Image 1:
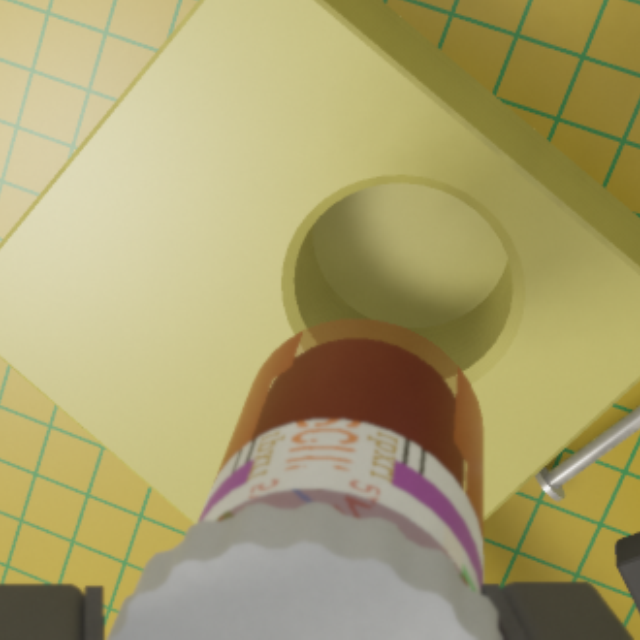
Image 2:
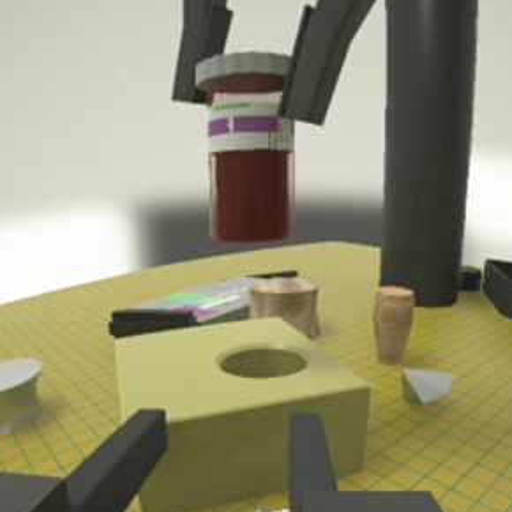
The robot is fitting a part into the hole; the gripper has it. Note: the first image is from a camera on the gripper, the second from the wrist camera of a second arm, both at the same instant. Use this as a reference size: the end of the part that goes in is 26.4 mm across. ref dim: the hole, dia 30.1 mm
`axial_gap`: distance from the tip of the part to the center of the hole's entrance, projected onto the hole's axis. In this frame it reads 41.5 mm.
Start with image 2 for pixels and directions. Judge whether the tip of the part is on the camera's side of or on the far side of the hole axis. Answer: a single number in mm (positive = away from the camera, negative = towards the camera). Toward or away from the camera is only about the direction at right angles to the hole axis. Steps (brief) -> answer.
Image 2: tip at x=253, y=238, hole at x=263, y=358
Image 1: tip at x=363, y=425, hole at x=400, y=290
Let g be the gap along the axis, d the offset away from image 2's camera, and s the offset to the right in image 2
s ≈ -2.3 mm
In image 2 it looks 38.5 mm out along the axis: 0.93 g + 0.37 d = 38.5
In image 1 it looks 15.7 mm out along the axis: 0.34 g - 0.72 d - 0.6 s = 15.7
Solving: g = 41.5 mm, d = -0.3 mm
So: -0.3
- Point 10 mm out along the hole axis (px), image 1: x=396, y=315
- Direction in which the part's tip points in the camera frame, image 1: [0.26, -0.26, 0.93]
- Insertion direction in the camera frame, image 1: [0.26, -0.26, 0.93]
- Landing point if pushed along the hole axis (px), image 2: x=256, y=359
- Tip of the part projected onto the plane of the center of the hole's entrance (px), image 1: x=387, y=299
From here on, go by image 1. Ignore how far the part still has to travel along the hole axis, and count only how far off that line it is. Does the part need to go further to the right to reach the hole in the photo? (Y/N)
Y
